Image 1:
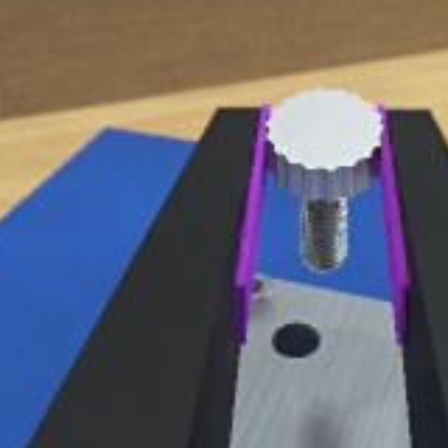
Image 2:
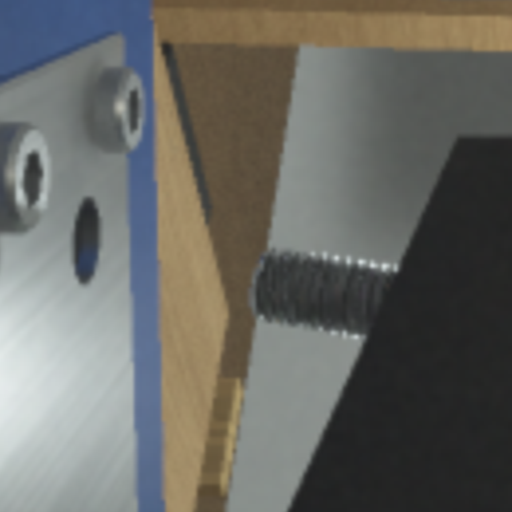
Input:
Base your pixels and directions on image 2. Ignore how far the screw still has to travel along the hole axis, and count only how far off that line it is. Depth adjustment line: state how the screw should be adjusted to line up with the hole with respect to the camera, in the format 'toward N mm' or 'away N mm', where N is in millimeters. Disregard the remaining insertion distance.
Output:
toward 2.1 mm
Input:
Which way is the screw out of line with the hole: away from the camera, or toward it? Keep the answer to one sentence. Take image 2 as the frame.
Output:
It is out of line away from the camera.
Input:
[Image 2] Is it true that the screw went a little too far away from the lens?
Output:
Yes
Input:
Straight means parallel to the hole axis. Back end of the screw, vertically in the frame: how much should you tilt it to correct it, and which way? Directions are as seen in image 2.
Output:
8.0°, up
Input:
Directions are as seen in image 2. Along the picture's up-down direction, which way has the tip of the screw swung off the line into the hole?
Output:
Upward
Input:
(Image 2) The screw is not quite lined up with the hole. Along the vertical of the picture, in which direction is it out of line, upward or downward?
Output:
Downward
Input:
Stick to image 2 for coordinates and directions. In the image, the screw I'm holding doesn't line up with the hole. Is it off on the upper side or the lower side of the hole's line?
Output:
lower
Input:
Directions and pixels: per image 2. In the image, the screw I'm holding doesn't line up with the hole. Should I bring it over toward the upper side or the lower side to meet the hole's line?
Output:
upper
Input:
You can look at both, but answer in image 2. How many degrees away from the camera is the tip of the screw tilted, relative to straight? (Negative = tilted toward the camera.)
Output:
11.8°
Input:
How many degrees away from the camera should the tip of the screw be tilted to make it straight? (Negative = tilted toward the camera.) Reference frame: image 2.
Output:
-11.8°
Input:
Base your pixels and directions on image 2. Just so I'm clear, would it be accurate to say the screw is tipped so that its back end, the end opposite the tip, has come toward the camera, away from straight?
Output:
Yes
